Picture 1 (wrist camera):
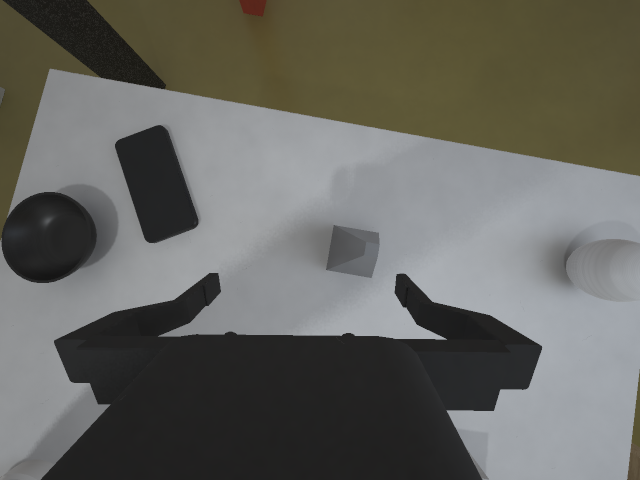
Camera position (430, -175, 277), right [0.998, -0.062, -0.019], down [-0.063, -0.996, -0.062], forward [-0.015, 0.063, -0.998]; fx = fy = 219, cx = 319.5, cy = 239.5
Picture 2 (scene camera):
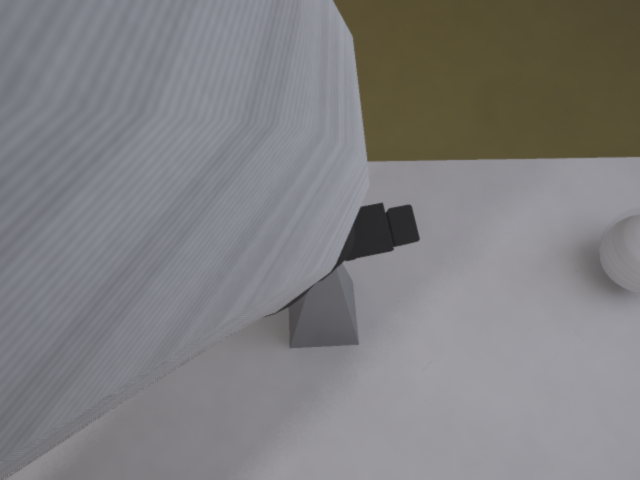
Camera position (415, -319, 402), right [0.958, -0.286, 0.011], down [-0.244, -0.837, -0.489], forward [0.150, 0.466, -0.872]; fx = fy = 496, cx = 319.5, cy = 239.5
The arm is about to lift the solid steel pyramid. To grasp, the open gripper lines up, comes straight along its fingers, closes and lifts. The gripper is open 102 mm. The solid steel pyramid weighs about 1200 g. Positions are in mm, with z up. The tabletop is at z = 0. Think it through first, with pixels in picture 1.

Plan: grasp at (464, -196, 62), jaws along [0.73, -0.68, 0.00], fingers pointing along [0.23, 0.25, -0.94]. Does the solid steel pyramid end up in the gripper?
Open fingertips: (320, 239) and (402, 307)
Their height above the table: 62 mm
Way in: clear.
The fingers overlap it by 16 mm from their tips.
They meet a corner or a slope.
That's too steep for friction to hold.
Answer: No.
